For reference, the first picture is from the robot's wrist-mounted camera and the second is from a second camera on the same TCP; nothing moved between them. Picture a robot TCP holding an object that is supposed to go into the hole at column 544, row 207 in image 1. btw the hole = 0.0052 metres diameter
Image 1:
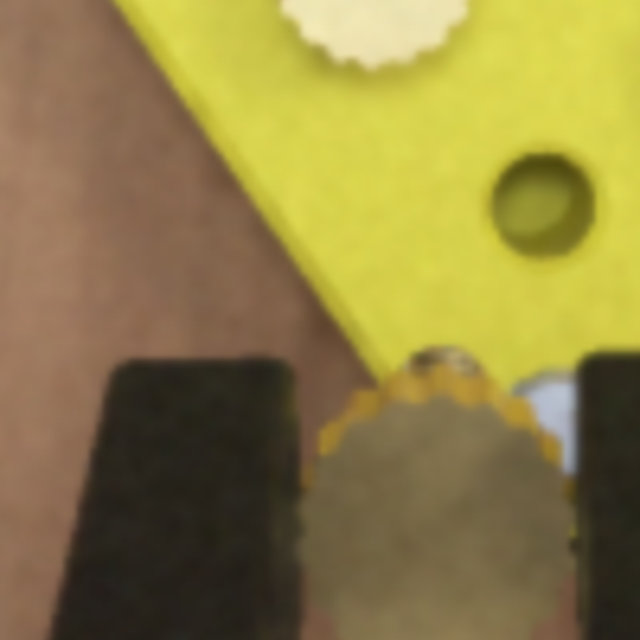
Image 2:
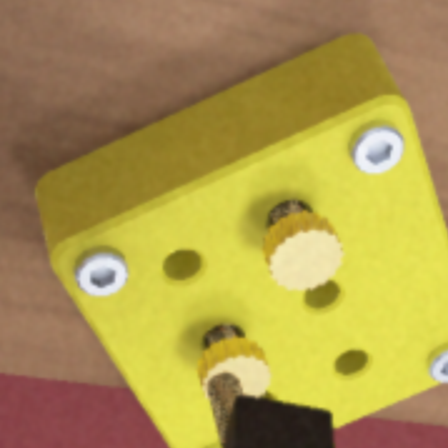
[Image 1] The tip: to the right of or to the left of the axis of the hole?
left
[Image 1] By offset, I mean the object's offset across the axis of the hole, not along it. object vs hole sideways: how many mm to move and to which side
7.2 mm, right
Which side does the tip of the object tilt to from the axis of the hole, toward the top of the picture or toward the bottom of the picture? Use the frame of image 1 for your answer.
up
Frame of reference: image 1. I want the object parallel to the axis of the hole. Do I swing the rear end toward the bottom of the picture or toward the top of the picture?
up
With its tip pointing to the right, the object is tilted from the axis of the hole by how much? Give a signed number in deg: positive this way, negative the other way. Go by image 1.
5
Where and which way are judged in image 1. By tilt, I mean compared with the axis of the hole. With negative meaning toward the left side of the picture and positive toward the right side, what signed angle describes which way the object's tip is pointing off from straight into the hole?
+5°
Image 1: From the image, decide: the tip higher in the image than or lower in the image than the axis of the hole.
lower
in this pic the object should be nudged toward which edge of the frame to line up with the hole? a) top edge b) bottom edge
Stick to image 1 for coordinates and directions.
a
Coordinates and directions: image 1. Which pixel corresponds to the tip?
x=442, y=392
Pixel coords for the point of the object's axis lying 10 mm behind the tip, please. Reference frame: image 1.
x=439, y=463
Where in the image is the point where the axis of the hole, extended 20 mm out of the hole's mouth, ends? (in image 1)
x=593, y=266
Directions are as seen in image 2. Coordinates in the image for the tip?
x=223, y=385
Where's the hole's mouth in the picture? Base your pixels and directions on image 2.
x=183, y=267
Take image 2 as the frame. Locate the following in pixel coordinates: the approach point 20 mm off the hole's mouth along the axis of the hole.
x=217, y=373
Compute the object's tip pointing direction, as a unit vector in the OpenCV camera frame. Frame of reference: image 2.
[-0.19, -0.69, 0.70]
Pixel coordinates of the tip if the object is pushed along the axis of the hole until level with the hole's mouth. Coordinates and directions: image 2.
x=170, y=220
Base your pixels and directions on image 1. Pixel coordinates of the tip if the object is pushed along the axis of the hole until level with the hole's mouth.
x=396, y=281
